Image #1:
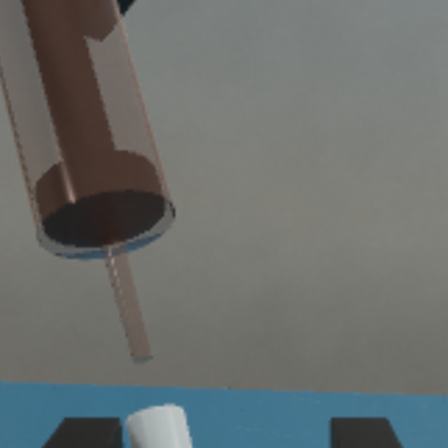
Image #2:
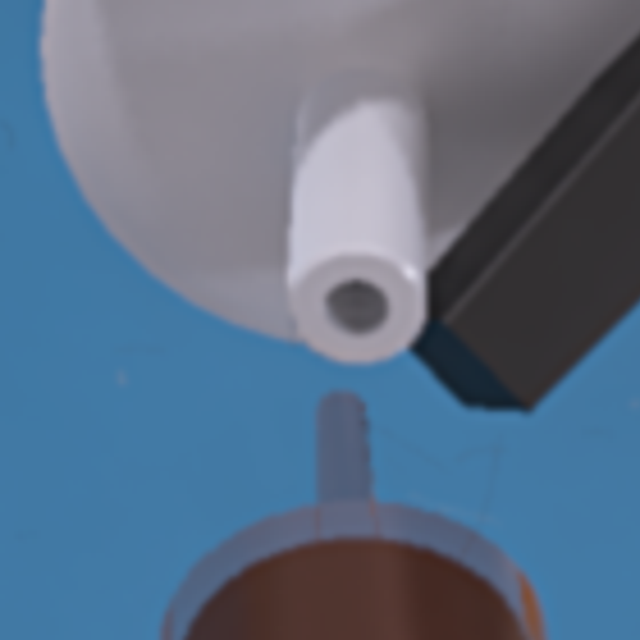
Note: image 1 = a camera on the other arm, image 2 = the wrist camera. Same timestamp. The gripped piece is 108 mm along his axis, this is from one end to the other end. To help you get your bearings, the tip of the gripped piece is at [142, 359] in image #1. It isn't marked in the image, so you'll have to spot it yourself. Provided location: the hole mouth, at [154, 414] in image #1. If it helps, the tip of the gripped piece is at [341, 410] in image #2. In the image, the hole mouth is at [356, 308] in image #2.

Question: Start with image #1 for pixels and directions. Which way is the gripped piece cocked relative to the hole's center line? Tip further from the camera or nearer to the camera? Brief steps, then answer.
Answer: Tip at [142, 359]
50 mm back along its center line: [71, 87]
If it were straight, that would be at [84, 91]
The difference has a component of 6.5 px nearer to the camera
At about 3.92 px/mm, that's 6.5 / 3.92 = 1.7 mm
Its back end leans asin(1.7 / 50) = 2° that way, so its tip points further from the camera
Answer: Further
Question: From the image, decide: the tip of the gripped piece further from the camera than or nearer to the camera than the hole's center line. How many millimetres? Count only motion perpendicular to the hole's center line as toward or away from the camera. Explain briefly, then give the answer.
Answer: Image #1: tip at [142, 359], hole at [154, 414]
Image #2: tip at [341, 410], hole at [356, 308]
Let g be the gap along the axis, d the offset away from image #1's camera, and s the offset to the right in image #1
s ≈ 0.0 mm
In image #1 it looks 9.0 mm out along the axis: 0.97 g - 0.25 d = 9.0
In image #2 it looks 6.3 mm out along the axis: 0.57 g + 0.66 d - 0.49 s = 6.3
Solving: g = 9.6 mm, d = 1.3 mm
Answer: 1.3 mm further
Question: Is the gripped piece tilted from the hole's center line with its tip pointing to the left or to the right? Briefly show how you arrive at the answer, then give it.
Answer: Tip at [142, 359]
50 mm back along its center line: [71, 87]
If it were straight, that would be at [84, 91]
The difference has a component of 11.5 px to the left
At about 5.86 px/mm, that's 11.5 / 5.86 = 2.0 mm
Its back end leans asin(2.0 / 50) = 2° that way, so its tip points to the right
Answer: Right
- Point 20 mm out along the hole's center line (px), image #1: [128, 297]
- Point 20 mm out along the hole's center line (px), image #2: [350, 502]
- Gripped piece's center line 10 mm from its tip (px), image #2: [346, 510]
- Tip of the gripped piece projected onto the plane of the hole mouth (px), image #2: [344, 321]
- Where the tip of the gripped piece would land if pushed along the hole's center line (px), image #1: [155, 416]
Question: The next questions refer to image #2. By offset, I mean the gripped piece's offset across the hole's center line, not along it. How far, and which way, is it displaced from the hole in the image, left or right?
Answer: 0.8 mm left
